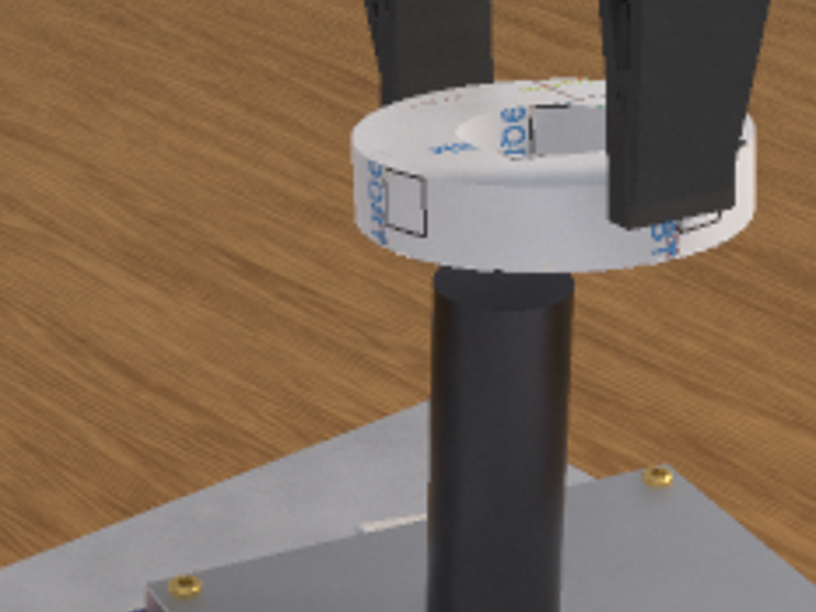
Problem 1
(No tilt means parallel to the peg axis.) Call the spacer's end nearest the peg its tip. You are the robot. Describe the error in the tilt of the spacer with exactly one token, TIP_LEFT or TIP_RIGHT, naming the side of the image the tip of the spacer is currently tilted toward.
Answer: TIP_RIGHT

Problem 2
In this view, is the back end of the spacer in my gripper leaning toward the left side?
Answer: Yes

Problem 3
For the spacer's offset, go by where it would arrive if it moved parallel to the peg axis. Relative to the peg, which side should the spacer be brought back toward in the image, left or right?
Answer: Left

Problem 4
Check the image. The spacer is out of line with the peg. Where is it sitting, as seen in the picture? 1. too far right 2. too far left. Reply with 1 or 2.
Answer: 1

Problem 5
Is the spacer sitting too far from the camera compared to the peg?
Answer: No

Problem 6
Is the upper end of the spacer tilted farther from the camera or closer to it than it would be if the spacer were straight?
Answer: farther

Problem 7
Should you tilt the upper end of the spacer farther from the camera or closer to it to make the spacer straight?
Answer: closer

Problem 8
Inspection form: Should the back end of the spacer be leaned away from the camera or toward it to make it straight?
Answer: The back end should be leaned 6° toward the camera.
